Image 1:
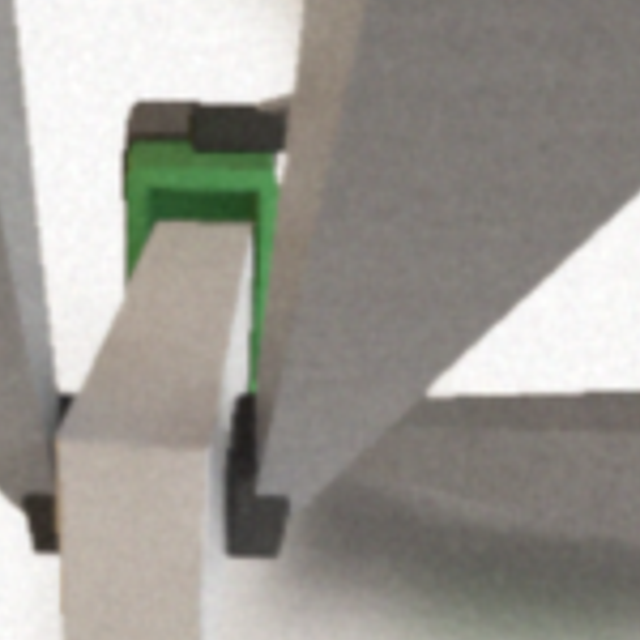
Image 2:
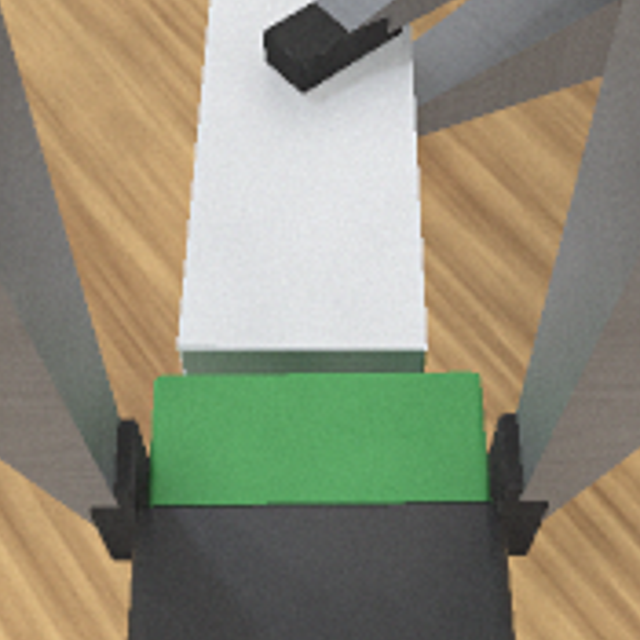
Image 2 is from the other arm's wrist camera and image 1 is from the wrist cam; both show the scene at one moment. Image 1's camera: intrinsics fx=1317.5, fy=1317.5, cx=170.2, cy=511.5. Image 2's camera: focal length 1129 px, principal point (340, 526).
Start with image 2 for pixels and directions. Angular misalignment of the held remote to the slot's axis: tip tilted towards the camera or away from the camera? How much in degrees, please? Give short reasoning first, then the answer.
Tip at (303, 381)
50 mm back along its center line: (308, 147)
If it were straight, that would be at (301, 122)
The difference has a component of 23.6 px away from the camera
At about 4.38 px/mm, that's 23.6 / 4.38 = 5.4 mm
Its tail end leans asin(5.4 / 50) = 6° that way, so its tip points towards the camera
Answer: towards, 6 degrees
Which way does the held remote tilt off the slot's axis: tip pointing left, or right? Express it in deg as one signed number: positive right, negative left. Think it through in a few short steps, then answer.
Tip at (303, 381)
50 mm back along its center line: (308, 147)
If it were straight, that would be at (301, 122)
The difference has a component of 6.3 px right
At about 5.98 px/mm, that's 6.3 / 5.98 = 1.1 mm
Its tail end leans asin(1.1 / 50) = 1° that way, so its tip points left
Answer: -1
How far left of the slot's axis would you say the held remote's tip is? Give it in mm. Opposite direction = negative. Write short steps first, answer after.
Tip at (303, 381), slot at (318, 418)
Gap along the axis ≈ 6.1 mm
Pushed straight in, it lands at (303, 417)
Its miss has a component of 15.0 px left
Scale that way ≈ 6.92 px/mm
Offset = 15.0 / 6.92 = 2.2 mm
Answer: 2.2
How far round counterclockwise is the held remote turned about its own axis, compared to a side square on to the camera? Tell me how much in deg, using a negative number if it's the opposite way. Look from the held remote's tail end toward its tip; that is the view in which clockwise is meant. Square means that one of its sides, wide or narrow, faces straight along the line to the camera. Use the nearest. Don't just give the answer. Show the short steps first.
Across its tip, its midline runs from (185, 380) to (420, 382)
Square to the camera, that would run from (185, 378) to (420, 384)
So it's rolled about 2° clockwise
Answer: -2
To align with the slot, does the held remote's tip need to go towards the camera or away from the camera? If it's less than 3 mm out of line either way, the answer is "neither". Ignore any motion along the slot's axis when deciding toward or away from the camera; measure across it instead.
neither
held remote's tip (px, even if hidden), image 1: (202, 333)
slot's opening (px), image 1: (200, 307)
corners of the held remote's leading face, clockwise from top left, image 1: (160, 223), (250, 226), (241, 435), (158, 431)
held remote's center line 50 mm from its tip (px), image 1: (170, 457)
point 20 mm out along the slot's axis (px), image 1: (203, 350)
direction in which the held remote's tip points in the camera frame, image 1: [0.10, -0.43, 0.90]
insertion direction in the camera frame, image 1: [-0.01, -0.45, 0.89]
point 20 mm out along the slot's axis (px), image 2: (316, 303)
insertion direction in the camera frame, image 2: [0.02, 0.91, -0.42]
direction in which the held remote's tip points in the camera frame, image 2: [0.00, 0.86, -0.51]
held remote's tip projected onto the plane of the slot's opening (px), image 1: (201, 320)
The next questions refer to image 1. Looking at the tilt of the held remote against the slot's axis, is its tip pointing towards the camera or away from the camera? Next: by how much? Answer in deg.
away, 2 degrees
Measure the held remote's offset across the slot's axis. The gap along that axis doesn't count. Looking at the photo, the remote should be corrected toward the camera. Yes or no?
Yes
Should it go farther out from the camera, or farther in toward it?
Farther in toward the camera, 2.2 mm.
